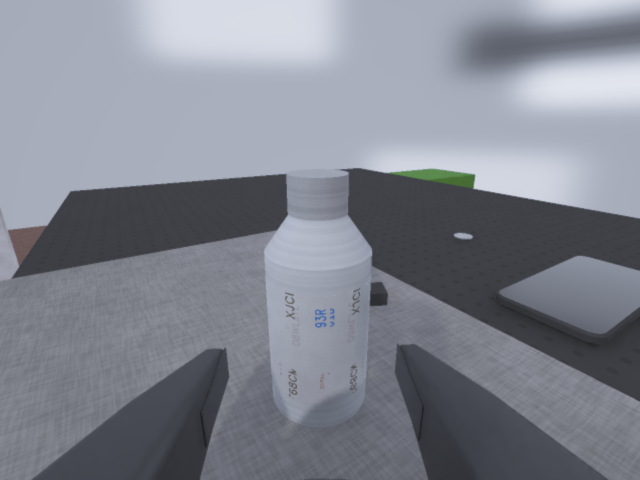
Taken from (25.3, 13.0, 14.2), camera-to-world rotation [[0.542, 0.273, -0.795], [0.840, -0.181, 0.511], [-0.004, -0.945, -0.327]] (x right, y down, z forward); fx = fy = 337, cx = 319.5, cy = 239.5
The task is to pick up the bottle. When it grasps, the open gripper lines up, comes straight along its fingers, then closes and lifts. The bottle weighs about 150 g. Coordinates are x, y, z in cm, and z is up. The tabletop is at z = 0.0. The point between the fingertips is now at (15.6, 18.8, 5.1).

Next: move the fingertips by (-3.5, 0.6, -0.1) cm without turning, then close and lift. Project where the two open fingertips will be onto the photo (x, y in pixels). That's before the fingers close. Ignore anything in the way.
(216, 318) and (353, 316)

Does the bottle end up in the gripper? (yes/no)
no
